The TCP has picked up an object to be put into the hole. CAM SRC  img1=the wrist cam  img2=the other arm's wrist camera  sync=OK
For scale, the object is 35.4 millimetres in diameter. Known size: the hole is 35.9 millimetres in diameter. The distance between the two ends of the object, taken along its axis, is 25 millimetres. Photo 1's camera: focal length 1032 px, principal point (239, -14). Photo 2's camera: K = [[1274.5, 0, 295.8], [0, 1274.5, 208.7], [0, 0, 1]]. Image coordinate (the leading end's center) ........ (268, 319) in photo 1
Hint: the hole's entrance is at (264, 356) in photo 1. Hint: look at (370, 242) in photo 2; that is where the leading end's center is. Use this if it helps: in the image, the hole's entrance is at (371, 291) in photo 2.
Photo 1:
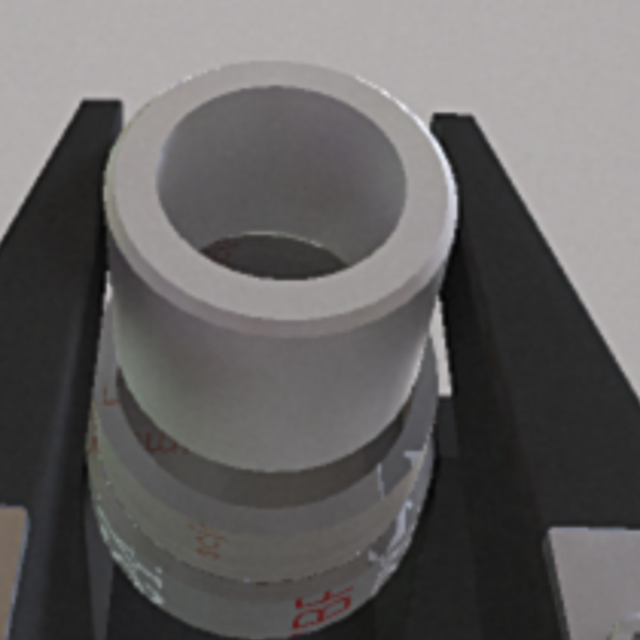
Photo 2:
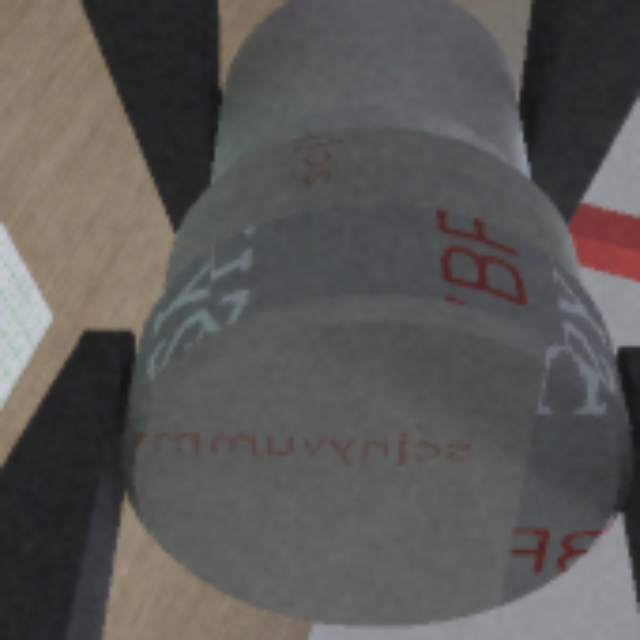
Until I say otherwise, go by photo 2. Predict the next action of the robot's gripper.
It's lined up and straight, so slide it straight in.
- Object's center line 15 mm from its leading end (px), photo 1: (275, 238)
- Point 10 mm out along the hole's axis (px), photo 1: (269, 308)
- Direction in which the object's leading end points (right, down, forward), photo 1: [-0.03, 0.78, 0.63]
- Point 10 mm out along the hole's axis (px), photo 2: (370, 227)
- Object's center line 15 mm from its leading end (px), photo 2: (369, 156)
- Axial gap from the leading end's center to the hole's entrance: 7.7 mm
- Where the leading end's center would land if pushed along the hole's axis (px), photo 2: (371, 291)
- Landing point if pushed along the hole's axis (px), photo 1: (264, 356)
